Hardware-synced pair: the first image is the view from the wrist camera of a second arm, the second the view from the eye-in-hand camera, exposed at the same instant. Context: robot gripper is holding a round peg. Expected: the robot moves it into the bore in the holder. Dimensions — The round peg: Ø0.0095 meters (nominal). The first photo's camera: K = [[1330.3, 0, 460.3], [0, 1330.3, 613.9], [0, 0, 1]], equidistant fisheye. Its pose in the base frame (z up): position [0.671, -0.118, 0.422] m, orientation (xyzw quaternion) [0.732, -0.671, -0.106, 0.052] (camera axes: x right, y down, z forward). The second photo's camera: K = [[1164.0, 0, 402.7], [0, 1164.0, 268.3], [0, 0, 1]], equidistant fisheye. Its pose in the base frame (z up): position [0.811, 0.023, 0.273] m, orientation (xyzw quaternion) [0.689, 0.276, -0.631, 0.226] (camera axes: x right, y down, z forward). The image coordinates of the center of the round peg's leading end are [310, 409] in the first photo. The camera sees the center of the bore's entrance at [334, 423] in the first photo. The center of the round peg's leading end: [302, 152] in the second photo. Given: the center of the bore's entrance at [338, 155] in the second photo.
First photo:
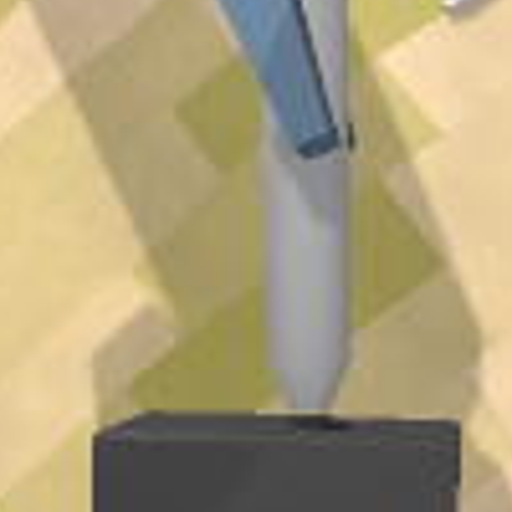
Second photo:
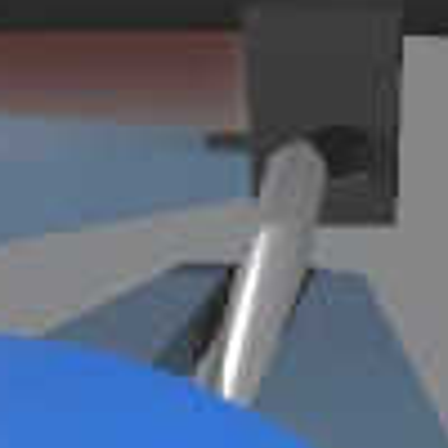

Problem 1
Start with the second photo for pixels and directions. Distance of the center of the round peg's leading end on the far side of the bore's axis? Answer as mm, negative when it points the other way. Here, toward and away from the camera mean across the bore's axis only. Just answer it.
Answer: -1.9
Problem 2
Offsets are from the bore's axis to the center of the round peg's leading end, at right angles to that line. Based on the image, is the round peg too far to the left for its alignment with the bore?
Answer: Yes
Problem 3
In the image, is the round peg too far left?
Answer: Yes
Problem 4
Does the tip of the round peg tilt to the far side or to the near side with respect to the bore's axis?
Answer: Far side
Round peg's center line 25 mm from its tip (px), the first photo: [307, 193]
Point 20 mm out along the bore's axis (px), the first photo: [340, 257]
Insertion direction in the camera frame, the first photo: [-0.04, 0.97, 0.24]
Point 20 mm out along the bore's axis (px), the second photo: [337, 230]
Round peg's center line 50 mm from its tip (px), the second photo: [250, 359]
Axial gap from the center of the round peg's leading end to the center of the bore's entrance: 2.2 mm
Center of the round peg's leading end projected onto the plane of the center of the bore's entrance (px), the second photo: [302, 144]
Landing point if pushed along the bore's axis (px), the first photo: [310, 428]
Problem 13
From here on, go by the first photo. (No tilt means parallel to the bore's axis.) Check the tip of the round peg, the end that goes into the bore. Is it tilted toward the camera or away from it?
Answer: Away from it
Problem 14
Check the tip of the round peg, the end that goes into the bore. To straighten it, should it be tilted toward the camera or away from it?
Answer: Toward the camera
